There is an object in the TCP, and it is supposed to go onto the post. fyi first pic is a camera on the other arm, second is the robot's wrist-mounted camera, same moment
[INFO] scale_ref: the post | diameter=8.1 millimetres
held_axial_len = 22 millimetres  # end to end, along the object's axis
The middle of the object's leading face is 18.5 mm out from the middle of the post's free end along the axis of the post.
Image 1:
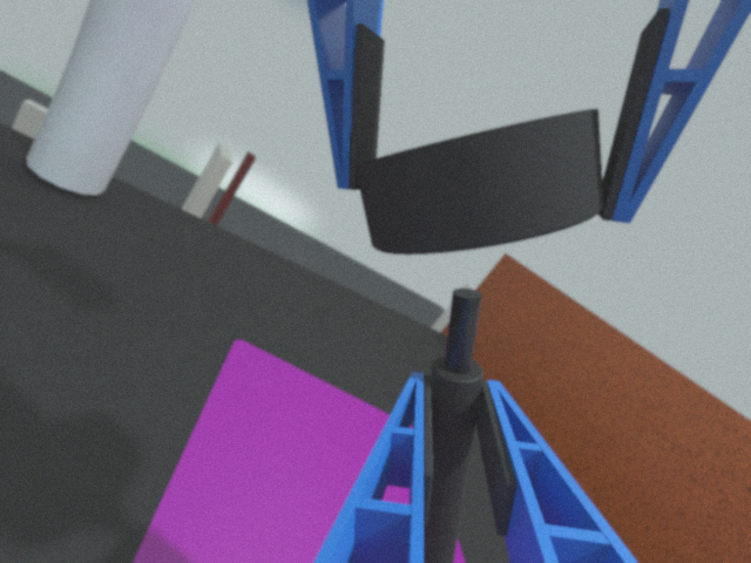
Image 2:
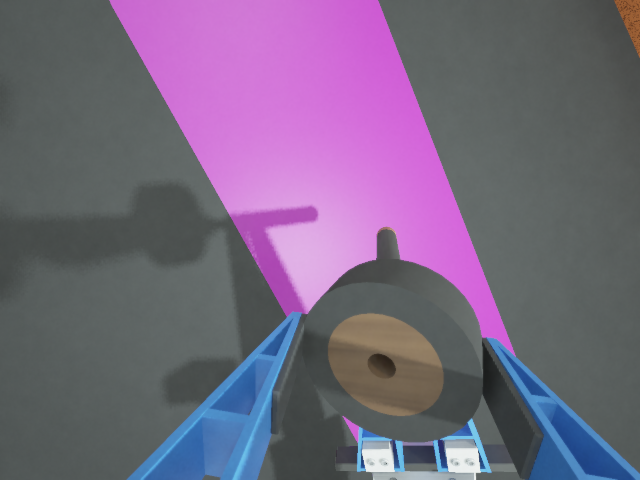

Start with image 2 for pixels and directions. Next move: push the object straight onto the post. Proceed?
Not yet. Swing the object's tail end 15° right, pivoting on its leading end. Shift the object 1 mm left and 4 mm away from the camera. Then push it straight on.
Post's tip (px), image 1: (467, 293)
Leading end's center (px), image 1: (478, 225)
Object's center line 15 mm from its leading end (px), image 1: (470, 169)
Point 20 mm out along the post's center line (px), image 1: (476, 221)
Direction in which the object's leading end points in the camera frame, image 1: [0.21, 0.94, 0.26]
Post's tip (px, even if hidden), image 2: (392, 314)
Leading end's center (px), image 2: (396, 330)
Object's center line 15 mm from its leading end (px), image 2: (386, 353)
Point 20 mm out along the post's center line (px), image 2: (395, 341)
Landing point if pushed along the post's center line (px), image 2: (393, 306)
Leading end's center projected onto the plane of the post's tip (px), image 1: (469, 288)
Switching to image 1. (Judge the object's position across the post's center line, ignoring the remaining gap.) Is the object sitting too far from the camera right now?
Yes
